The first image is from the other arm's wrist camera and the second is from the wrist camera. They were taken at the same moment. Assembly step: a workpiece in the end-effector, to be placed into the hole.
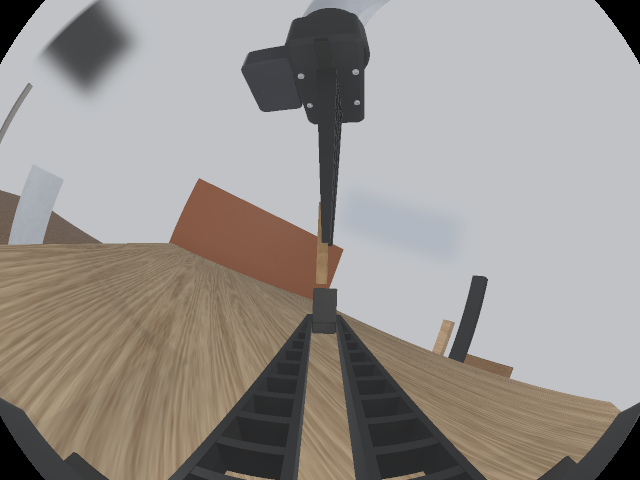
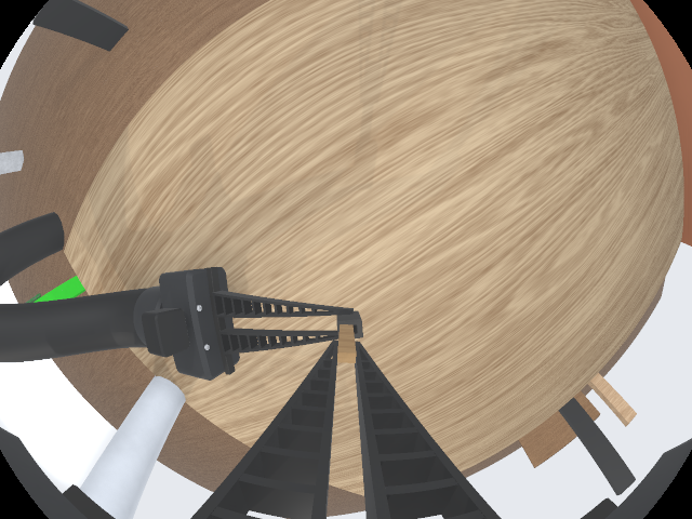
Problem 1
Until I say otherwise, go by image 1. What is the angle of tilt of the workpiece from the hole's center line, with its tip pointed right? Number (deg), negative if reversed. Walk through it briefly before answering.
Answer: Tip at [321, 283]
20 mm back along its center line: [322, 248]
If it were straight, that would be at [322, 248]
The difference has a component of 0.0 px left
At about 1.76 px/mm, that's 0.0 / 1.76 = 0.0 mm
Its tail end leans asin(0.0 / 20) = 0° that way
Answer: 0
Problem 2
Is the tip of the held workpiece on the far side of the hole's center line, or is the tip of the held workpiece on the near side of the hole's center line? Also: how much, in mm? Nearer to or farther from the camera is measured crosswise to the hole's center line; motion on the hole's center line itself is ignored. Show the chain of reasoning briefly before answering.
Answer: Image 1: tip at [321, 283], hole at [325, 288]
Image 2: tip at [346, 328], hole at [350, 329]
Let g be the gap along the axis, d the offset away from image 1's camera, and s the offset to the right in image 1
s ≈ -2.0 mm
In image 1 it looks 2.4 mm out along the axis: 1.0 g = 2.4
In image 2 it looks -2.3 mm across the axis (right is positive): 1.0 d - 0.08 s = -2.3
Solving: g = 2.4 mm, d = -2.5 mm
Answer: near side, 2.5 mm
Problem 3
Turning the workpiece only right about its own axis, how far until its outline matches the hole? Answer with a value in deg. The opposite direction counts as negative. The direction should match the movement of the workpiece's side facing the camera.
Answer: +9
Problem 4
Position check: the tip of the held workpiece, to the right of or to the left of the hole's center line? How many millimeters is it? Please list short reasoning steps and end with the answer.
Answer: Tip at [321, 283], hole at [325, 288]
Gap along the axis ≈ 2.4 mm
Pushed straight in, it lands at [321, 288]
Its miss has a component of 3.6 px left
Scale that way ≈ 1.78 px/mm
Offset = 3.6 / 1.78 = 2.0 mm
Answer: left, 2.0 mm
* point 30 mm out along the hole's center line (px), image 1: [326, 236]
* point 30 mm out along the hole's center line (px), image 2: [353, 346]
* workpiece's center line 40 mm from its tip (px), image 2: [346, 352]
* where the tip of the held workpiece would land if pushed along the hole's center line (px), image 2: [346, 327]
